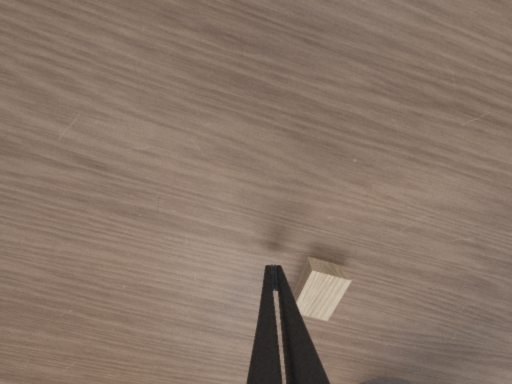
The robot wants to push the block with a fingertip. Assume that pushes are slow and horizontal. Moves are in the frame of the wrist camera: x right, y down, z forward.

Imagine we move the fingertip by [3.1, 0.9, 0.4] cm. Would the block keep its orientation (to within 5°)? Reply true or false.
false
